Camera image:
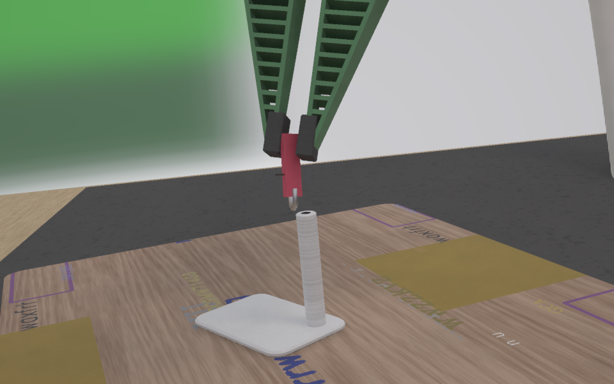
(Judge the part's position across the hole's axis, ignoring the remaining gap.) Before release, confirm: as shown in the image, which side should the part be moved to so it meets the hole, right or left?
Right
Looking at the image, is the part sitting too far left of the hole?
Yes
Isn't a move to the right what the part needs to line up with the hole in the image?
Yes
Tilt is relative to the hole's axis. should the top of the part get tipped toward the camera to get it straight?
yes
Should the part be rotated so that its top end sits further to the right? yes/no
no
